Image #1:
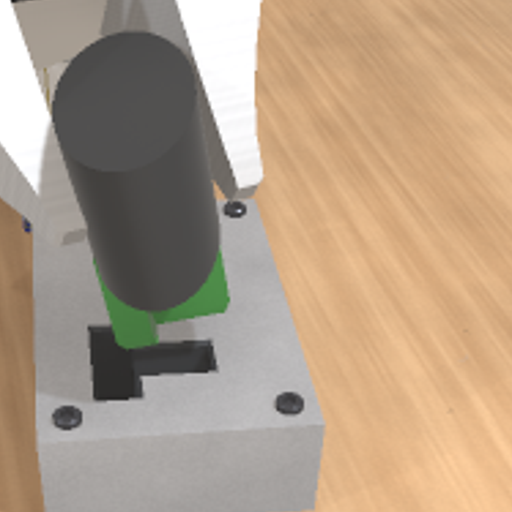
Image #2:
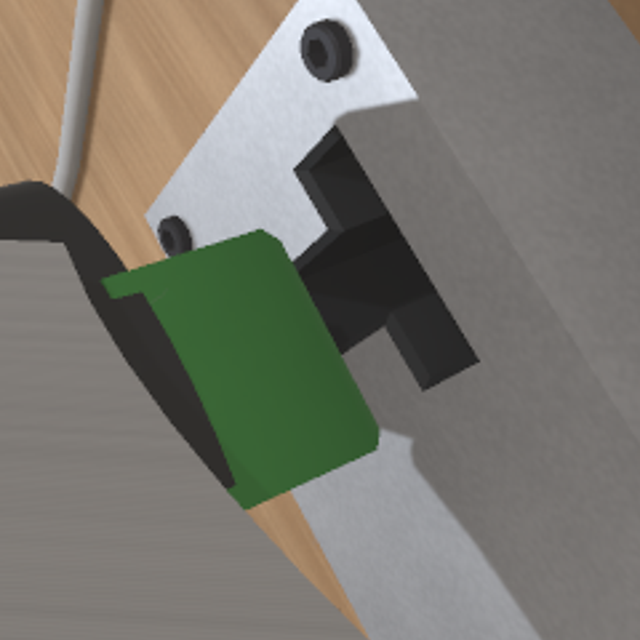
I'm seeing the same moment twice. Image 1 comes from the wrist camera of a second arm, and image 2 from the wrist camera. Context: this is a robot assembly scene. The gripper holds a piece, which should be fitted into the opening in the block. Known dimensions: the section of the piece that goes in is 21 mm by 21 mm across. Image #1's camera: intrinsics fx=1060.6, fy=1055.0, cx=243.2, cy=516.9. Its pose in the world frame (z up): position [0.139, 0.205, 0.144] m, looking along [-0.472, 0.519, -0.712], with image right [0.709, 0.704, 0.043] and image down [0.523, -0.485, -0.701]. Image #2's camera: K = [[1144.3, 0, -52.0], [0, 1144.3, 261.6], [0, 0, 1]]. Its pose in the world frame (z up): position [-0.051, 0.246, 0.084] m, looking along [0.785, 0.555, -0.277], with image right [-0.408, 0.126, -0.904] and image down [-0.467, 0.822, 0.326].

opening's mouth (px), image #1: (153, 358)
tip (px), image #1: (174, 310)
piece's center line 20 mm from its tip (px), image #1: (152, 216)
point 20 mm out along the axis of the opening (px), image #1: (151, 266)
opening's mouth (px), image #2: (341, 288)
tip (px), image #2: (269, 366)
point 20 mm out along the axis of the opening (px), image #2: (159, 362)
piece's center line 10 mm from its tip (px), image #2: (188, 398)
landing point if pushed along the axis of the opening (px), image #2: (339, 336)
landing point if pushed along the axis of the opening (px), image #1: (174, 346)

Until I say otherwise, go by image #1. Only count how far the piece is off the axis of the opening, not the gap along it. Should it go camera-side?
Yes.

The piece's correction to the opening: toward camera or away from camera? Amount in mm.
Toward camera, 3.9 mm.

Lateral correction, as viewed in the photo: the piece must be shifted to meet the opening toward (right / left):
Left

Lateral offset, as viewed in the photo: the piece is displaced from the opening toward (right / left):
Right

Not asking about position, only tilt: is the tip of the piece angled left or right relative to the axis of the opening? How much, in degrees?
right, 11°
